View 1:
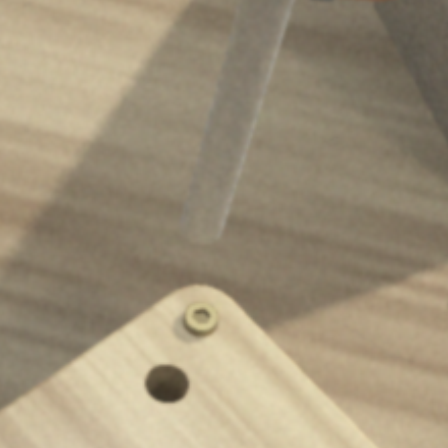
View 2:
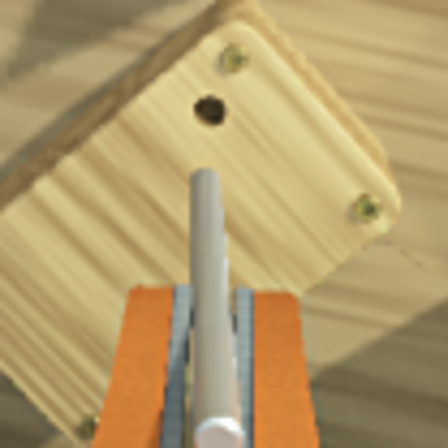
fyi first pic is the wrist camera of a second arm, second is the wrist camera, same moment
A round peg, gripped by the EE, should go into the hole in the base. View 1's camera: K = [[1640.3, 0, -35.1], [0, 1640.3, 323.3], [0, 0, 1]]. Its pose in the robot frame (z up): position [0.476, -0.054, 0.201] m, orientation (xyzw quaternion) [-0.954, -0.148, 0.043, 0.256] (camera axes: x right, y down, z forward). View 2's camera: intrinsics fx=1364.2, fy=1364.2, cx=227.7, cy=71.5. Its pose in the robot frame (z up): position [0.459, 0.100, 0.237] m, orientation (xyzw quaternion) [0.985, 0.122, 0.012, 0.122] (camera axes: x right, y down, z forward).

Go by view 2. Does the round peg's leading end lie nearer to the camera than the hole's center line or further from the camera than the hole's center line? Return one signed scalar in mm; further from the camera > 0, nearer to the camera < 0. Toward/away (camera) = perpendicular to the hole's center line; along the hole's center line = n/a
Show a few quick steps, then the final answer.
View 2: tip at [204, 182], hole at [209, 111]
View 1: tip at [200, 228], hole at [166, 383]
Let g be the gap along the axis, d the offset away from view 2's camera, and s the offset to the right in view 2
s ≈ 0.0 mm
In view 2 it looks 9.6 mm out along the axis: 0.27 g + 0.96 d = 9.6
In view 1 it looks 16.2 mm out along the axis: 0.48 g - 0.87 d + 0.09 s = 16.2
Solving: g = 34.4 mm, d = 0.3 mm
Answer: 0.3

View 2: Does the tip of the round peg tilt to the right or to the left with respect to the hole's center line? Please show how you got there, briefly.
Tip at [204, 182]
50 mm back along its center line: [212, 341]
If it were straight, that would be at [192, 341]
The difference has a component of 20.0 px to the right
At about 9.88 px/mm, that's 20.0 / 9.88 = 2.0 mm
Its tail end leans asin(2.0 / 50) = 2° that way, so its tip points to the left
Answer: Left

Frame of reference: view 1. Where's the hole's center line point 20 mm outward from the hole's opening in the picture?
[185, 298]

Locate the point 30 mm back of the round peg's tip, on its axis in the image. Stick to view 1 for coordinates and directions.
[255, 38]

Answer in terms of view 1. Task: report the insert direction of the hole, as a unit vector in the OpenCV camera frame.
[0.01, 0.50, 0.87]

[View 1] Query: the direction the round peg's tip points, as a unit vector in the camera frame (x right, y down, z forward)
[-0.03, 0.50, 0.87]

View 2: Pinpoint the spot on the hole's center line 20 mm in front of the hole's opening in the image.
[206, 148]

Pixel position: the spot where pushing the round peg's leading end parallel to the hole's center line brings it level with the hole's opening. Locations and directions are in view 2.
[209, 113]

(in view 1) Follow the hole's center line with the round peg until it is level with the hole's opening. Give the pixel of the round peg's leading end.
[166, 385]
